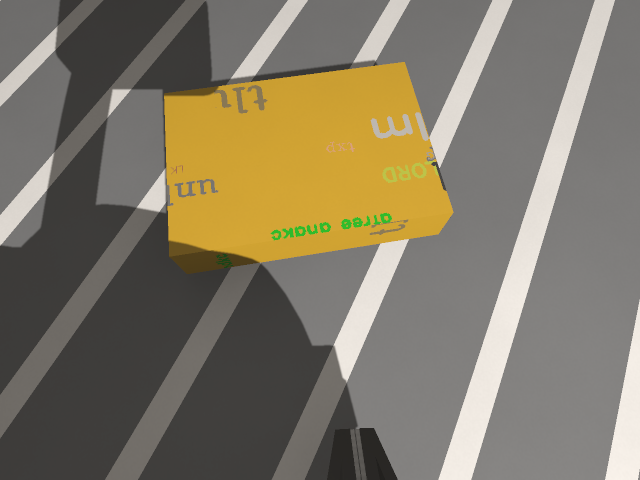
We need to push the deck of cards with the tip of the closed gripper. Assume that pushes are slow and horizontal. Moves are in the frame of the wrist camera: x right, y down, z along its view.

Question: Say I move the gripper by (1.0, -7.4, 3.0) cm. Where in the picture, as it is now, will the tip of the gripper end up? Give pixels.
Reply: (375, 189)

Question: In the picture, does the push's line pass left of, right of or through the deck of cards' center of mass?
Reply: Right of it

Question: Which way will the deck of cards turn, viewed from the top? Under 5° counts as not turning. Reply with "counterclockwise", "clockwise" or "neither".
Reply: counterclockwise

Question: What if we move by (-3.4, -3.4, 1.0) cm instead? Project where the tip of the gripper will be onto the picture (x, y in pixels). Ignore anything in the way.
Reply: (240, 312)

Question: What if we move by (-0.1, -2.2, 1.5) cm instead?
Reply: (346, 347)
